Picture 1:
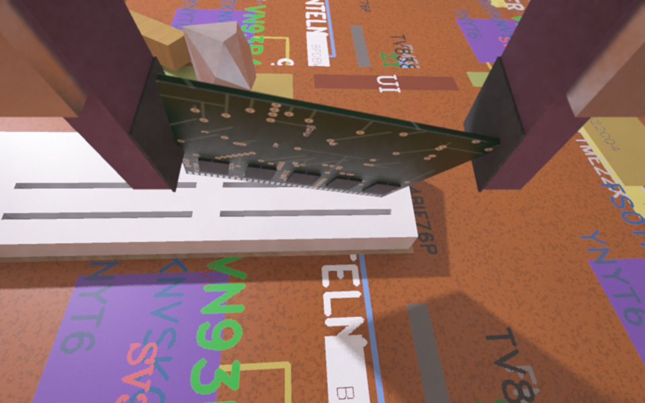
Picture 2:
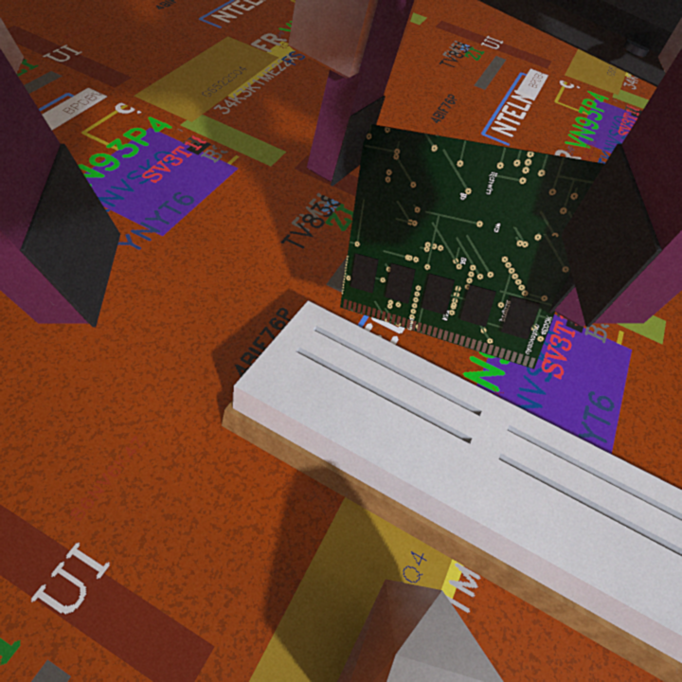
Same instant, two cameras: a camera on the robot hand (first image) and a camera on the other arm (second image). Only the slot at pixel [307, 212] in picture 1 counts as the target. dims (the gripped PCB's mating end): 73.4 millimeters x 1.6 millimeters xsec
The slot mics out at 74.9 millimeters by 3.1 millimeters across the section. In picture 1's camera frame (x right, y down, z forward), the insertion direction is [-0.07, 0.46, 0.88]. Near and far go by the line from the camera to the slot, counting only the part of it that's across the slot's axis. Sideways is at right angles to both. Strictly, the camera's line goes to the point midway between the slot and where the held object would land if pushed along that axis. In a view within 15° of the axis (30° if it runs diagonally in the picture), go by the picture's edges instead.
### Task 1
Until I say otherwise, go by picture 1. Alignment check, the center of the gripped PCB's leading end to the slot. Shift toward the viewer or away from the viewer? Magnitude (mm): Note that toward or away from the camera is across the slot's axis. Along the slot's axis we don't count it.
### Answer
away, 0.6 mm
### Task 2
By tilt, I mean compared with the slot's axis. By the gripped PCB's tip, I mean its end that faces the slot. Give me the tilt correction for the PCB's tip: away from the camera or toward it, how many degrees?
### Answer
Toward the camera, 18°
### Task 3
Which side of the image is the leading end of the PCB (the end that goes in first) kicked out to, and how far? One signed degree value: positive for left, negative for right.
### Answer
12°
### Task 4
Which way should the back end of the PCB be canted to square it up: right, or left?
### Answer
It should be canted left.
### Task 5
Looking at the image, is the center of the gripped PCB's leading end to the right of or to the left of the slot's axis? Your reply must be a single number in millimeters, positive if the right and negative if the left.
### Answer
-6.7
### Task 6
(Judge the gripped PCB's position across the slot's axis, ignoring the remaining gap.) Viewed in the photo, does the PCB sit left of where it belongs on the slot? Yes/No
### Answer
Yes
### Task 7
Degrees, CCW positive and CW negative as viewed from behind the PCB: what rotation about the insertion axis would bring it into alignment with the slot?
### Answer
3°
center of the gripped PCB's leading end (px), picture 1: (291, 184)
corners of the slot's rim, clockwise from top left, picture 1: (220, 210), (390, 208), (391, 214), (219, 217)
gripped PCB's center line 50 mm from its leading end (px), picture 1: (332, 140)
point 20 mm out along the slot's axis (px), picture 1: (308, 190)
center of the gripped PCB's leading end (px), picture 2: (430, 335)
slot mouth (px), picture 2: (395, 369)
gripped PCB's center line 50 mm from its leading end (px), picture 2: (464, 195)
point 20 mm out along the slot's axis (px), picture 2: (409, 336)
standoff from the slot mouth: 24.9 mm
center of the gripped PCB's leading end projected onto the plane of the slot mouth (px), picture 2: (410, 376)
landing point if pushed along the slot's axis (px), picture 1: (292, 213)
